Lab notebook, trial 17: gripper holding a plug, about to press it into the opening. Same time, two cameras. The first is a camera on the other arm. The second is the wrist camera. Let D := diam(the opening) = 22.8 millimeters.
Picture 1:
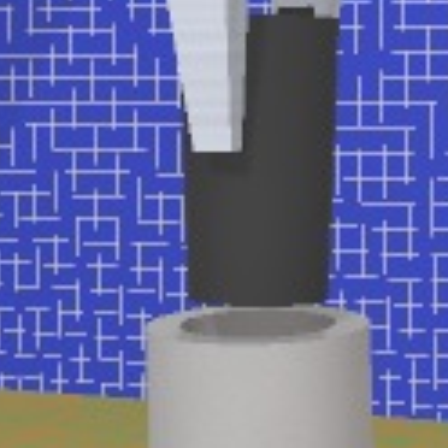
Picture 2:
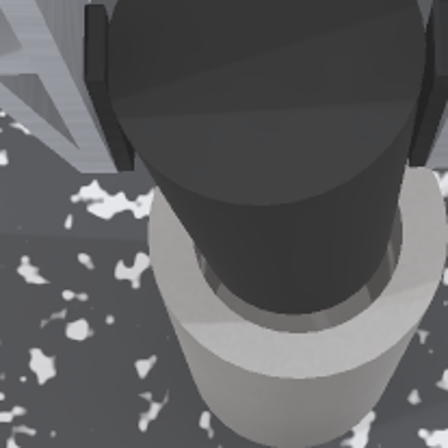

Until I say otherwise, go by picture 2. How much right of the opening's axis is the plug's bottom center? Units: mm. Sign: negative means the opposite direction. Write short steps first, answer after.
Bottom at (295, 221), opening at (297, 230)
Gap along the axis ≈ 3.4 mm
Pushed straight in, it lands at (294, 230)
Its miss has a component of 3.1 px left
Scale that way ≈ 9.21 px/mm
Offset = 3.1 / 9.21 = 0.3 mm
=> -0.3
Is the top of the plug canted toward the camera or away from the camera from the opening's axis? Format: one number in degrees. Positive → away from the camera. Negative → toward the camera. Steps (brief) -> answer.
Bottom at (295, 221)
30 mm back along its center line: (274, 109)
If it were straight, that would be at (300, 108)
The difference has a component of 2.1 px toward the camera
At about 11.61 px/mm, that's 2.1 / 11.61 = 0.2 mm
Its top leans asin(0.2 / 30) = 0° that way
=> 0
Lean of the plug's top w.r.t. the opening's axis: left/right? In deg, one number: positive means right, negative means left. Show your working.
Bottom at (295, 221)
30 mm back along its center line: (274, 109)
If it were straight, that would be at (300, 108)
The difference has a component of 26.3 px left
At about 12.3 px/mm, that's 26.3 / 12.3 = 2.1 mm
Its top leans asin(2.1 / 30) = 4° that way, so its bottom points right
=> -4
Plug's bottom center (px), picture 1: (258, 299)
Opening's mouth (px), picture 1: (257, 323)
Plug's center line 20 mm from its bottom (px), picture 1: (258, 161)
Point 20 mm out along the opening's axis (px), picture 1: (254, 185)
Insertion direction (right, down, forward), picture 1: [0.03, 1.00, 0.03]
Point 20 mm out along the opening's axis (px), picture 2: (301, 166)
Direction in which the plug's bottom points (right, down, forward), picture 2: [0.08, 0.18, 0.98]
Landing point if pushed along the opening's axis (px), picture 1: (258, 322)
